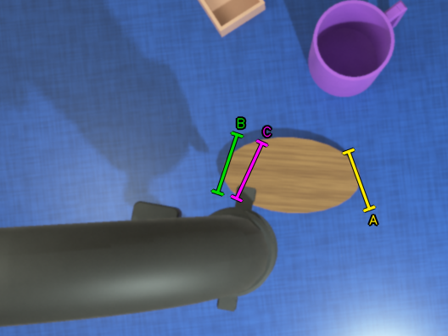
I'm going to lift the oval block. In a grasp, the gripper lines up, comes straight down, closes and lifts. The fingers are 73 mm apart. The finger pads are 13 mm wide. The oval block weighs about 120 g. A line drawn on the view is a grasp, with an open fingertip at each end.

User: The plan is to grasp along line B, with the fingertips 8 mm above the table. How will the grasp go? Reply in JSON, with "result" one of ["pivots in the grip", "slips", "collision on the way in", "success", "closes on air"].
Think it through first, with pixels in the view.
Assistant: Open fingertips: (217, 192) and (237, 134)
Way in: clear.
The fingers overlap it by 10 mm from their tips.
They meet a corner or a slope.
That's too steep for friction to hold.
Answer: {"result": "slips"}
